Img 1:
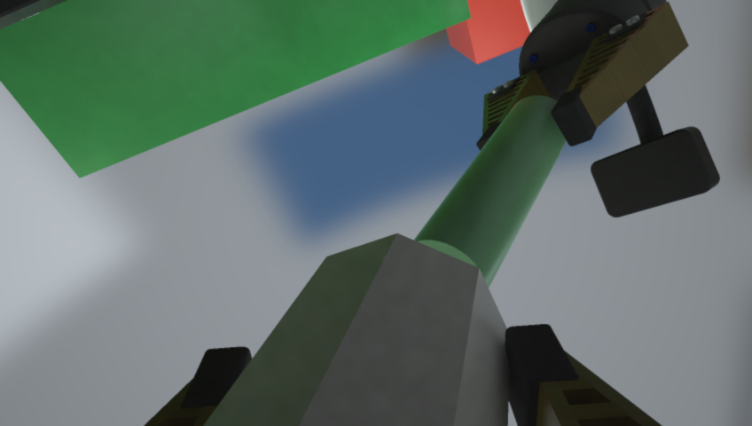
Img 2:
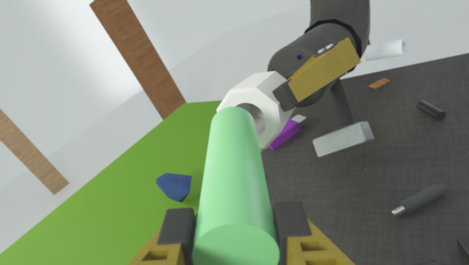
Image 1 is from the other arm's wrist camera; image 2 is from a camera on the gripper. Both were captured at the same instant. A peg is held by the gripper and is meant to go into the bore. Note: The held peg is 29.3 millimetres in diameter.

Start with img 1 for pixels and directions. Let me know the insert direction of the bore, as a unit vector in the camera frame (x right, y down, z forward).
[-0.27, 0.42, -0.87]

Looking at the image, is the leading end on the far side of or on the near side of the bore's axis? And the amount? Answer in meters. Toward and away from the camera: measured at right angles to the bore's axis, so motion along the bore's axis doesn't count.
0.0044 m to the far side

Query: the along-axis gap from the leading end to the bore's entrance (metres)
0.0326

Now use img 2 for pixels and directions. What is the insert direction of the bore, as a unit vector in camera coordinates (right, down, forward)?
[0.35, -0.38, 0.86]

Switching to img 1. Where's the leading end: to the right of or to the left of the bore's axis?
right

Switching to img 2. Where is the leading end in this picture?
x=233, y=127

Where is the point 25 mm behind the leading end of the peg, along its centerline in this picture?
x=233, y=144

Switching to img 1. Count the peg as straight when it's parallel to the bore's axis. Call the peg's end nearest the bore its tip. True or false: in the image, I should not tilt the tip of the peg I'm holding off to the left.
True

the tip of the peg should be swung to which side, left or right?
right

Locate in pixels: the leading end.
x=443, y=275

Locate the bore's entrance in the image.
x=406, y=319

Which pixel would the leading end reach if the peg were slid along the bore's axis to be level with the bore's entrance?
x=425, y=339

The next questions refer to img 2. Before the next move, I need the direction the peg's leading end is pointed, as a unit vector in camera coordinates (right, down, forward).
[-0.01, -0.43, 0.90]

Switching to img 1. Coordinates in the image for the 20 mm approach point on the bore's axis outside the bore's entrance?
x=420, y=278

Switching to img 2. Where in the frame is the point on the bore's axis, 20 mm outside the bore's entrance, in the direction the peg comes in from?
x=238, y=130

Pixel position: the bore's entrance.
x=247, y=121

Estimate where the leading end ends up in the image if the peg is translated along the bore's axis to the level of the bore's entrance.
x=248, y=111

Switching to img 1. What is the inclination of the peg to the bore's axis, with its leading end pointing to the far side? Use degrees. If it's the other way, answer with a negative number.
18

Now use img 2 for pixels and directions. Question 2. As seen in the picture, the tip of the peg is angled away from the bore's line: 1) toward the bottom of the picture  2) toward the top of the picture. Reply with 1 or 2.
2

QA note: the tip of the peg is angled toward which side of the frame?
Left

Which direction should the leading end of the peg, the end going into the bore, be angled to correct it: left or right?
right
